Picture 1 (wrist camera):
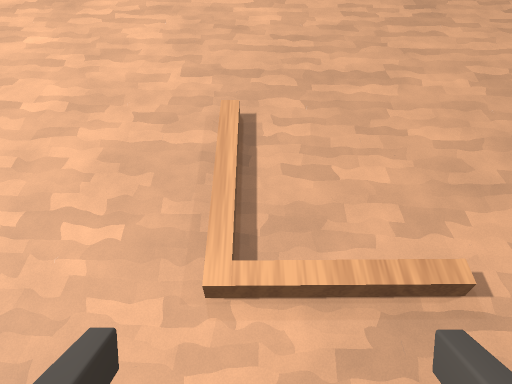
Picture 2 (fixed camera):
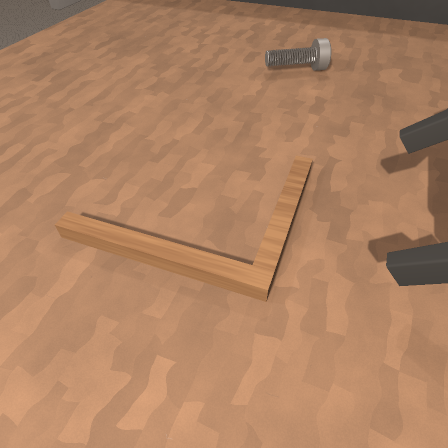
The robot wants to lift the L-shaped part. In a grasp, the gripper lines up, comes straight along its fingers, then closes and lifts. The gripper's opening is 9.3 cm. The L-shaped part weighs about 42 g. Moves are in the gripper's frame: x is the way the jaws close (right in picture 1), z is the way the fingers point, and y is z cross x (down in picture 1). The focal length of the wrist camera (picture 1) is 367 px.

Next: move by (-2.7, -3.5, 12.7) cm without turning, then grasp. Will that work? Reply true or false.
false

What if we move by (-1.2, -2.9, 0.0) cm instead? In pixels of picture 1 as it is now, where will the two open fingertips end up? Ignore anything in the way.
(68, 256) and (397, 257)

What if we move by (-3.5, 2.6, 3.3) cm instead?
(67, 359) and (301, 361)
